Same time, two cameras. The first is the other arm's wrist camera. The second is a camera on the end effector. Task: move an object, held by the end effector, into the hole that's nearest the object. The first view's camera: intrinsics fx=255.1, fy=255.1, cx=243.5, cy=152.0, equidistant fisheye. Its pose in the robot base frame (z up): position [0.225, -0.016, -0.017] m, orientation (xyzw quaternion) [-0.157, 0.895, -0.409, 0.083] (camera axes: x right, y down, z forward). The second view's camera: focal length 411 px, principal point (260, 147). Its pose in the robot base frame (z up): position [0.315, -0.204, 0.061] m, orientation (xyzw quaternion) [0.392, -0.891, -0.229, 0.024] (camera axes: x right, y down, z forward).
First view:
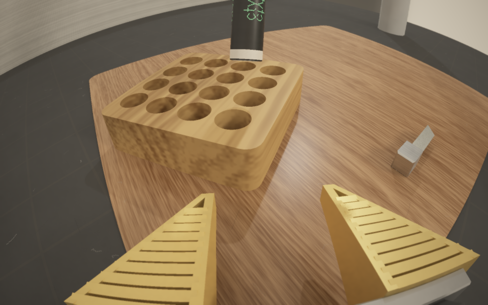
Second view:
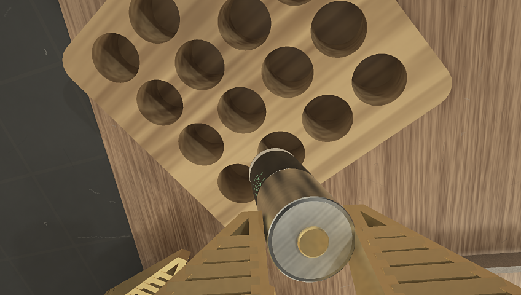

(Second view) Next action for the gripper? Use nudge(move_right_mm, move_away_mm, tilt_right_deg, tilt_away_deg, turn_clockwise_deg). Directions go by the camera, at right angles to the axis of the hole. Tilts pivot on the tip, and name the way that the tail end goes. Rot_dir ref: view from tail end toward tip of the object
nudge(0.9, 3.2, -9, 19, 0)
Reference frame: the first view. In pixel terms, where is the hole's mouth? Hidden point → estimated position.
(249, 98)
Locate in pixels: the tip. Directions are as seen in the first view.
(245, 60)
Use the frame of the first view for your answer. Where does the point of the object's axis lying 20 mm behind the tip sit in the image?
(247, 26)
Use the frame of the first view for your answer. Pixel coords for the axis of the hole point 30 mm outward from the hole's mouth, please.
(248, 50)
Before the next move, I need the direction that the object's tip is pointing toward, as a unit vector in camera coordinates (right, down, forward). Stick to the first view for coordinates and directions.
[-0.05, 0.94, 0.34]
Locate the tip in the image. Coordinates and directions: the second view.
(274, 173)
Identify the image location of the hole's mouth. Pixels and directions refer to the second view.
(281, 153)
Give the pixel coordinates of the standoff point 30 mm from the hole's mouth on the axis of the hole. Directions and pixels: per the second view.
(273, 191)
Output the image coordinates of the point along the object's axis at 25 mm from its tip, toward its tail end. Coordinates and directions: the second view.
(284, 190)
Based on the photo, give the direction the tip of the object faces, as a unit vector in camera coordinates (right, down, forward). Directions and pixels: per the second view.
[-0.09, -0.15, 0.99]
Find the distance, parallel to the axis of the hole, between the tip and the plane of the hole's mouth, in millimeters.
22.8 mm
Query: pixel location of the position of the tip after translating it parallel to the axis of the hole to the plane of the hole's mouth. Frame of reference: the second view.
(280, 145)
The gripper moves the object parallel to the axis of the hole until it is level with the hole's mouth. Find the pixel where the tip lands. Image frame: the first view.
(246, 96)
